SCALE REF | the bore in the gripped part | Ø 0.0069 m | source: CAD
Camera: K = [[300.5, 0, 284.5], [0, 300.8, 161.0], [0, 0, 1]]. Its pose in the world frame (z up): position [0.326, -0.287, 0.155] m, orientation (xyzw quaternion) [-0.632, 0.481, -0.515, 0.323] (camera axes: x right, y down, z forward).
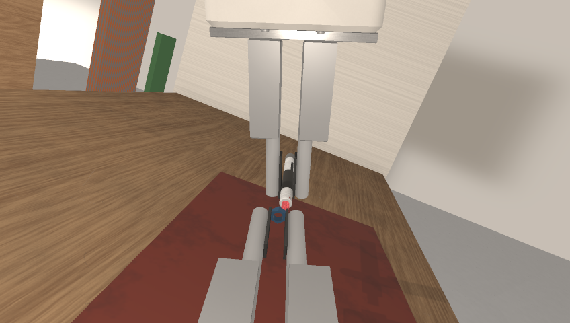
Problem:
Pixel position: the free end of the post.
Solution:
[284, 212]
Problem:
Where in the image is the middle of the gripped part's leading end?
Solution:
[278, 212]
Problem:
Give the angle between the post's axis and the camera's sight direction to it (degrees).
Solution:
34
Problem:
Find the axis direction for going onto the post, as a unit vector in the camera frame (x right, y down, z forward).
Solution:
[0.06, -0.41, 0.91]
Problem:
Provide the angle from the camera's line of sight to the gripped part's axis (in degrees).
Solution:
34
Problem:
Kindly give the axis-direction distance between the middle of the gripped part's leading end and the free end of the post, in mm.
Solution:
8.1
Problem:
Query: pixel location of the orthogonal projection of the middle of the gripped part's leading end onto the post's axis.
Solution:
[284, 218]
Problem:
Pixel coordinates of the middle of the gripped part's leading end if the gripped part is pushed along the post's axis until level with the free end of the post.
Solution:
[279, 206]
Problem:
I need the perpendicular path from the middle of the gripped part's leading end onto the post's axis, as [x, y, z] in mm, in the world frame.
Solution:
[0.5, -5.3, -3.1]
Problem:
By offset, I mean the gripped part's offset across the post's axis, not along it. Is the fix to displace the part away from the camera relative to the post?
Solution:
Yes
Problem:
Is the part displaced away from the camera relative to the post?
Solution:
No
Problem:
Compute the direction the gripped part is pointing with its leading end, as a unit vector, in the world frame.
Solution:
[0.99, 0.03, 0.14]
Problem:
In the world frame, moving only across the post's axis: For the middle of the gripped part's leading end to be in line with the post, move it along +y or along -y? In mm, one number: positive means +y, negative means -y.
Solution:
-5.3
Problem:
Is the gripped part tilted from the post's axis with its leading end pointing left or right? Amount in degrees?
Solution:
Hard to tell from this view: probably between 18° left and 11° right. A closer look or another angle would help.
